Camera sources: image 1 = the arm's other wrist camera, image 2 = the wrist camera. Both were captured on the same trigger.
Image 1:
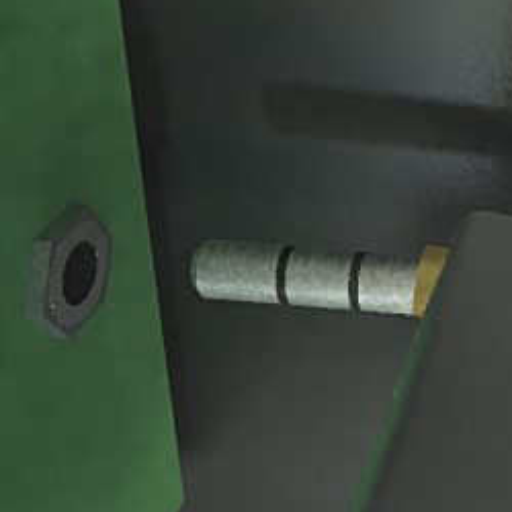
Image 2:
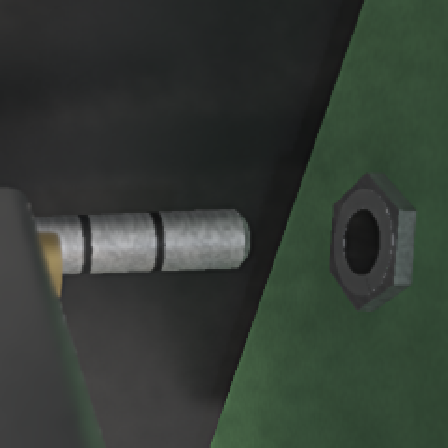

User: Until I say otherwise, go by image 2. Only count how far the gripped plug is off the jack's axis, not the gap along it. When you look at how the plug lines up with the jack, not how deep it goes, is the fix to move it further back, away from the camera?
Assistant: No
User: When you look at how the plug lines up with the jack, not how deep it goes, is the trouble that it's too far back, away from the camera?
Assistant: Yes
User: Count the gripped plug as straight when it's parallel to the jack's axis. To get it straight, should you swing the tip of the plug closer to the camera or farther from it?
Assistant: farther
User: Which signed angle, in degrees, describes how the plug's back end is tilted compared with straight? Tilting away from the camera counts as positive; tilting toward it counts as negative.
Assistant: +4°
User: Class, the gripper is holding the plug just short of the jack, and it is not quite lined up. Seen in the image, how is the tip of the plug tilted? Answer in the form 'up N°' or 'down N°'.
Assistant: up 4°
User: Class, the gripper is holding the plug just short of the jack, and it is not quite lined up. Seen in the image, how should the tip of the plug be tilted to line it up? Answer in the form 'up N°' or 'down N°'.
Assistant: down 4°
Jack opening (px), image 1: [79, 273]
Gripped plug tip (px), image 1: [199, 267]
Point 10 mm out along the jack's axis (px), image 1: [179, 289]
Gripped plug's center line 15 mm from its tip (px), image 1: [342, 279]
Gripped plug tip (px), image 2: [243, 238]
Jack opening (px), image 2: [361, 242]
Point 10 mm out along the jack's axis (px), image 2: [266, 238]
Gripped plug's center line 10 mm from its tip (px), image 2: [148, 241]
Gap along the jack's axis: 11.3 mm
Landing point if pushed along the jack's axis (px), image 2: [347, 241]
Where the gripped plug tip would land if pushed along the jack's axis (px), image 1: [88, 249]
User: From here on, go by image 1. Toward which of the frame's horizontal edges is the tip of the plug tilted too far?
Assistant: Toward the bottom edge
